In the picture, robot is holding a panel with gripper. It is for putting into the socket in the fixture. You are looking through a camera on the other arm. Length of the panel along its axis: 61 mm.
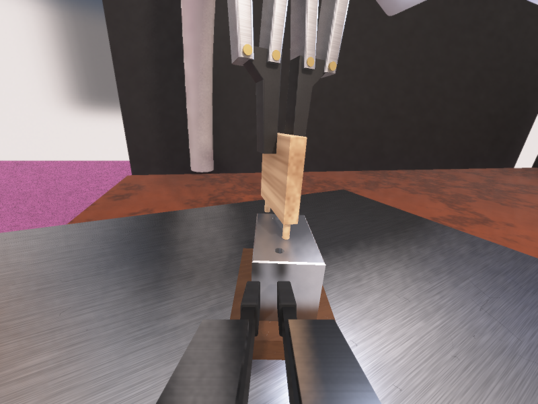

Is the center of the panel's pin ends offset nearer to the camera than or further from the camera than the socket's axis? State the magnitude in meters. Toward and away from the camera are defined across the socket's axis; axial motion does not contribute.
0.013 m further

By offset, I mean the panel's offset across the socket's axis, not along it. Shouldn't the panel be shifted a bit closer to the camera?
Yes

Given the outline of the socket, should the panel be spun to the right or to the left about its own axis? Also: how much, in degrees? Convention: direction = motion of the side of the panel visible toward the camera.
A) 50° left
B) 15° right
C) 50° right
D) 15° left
D

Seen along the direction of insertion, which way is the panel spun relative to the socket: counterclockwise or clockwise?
It's spun counterclockwise.

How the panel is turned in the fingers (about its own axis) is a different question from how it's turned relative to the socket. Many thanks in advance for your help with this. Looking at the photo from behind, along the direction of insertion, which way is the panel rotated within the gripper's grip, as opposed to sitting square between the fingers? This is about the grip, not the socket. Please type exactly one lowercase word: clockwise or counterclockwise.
clockwise

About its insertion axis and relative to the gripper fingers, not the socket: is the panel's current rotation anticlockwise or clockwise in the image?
clockwise

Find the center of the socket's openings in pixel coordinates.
x=277, y=232

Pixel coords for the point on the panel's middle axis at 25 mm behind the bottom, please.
x=277, y=189

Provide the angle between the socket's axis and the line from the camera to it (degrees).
62

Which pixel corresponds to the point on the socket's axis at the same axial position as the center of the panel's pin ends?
x=277, y=232

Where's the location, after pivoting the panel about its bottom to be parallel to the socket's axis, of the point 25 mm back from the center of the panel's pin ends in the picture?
x=277, y=189

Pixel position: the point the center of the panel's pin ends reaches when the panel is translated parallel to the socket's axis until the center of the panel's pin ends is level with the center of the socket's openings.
x=275, y=223
